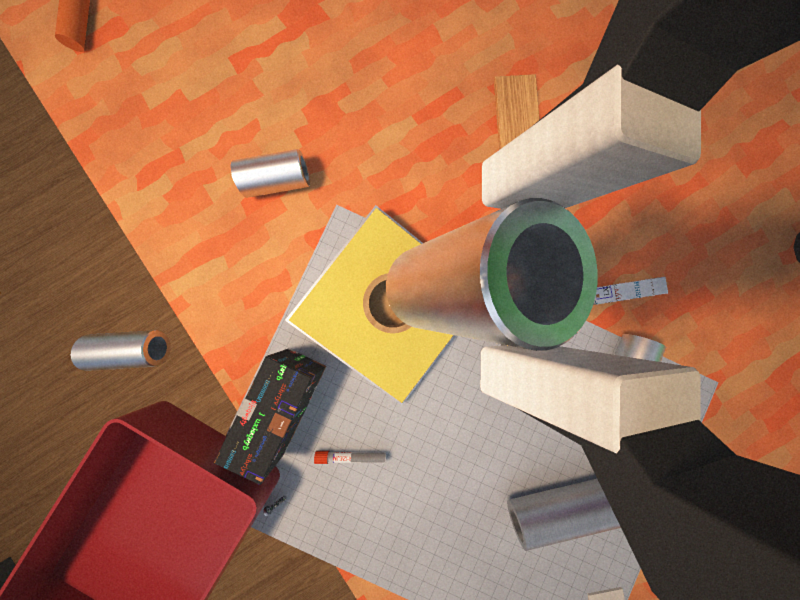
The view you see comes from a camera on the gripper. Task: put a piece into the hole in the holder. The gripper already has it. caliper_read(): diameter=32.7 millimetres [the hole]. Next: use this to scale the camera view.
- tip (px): x=424, y=287
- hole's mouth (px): x=393, y=303
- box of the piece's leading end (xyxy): [385, 247, 459, 328]
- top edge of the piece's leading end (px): x=424, y=247
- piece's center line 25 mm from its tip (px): x=461, y=283
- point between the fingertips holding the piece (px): x=514, y=278
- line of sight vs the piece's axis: 26°
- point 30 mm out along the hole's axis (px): x=397, y=305
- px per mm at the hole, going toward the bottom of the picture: 1.5
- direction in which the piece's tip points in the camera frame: [-0.36, 0.00, 0.93]
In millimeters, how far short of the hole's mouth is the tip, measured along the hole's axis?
Hard to tell when looking along the axis: probably 69 to 89 mm. A look from the side would settle it.
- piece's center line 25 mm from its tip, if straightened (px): x=440, y=286
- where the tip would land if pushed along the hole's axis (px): x=401, y=289
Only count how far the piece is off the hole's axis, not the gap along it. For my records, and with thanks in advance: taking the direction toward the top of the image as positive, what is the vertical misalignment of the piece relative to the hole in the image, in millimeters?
+8.9 mm
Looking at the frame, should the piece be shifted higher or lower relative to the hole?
Lower
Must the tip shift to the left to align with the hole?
yes
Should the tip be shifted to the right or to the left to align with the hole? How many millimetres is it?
5.2 mm left
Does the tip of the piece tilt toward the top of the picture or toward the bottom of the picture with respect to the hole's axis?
down
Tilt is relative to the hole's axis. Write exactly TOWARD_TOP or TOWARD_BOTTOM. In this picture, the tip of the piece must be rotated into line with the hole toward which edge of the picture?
TOWARD_TOP
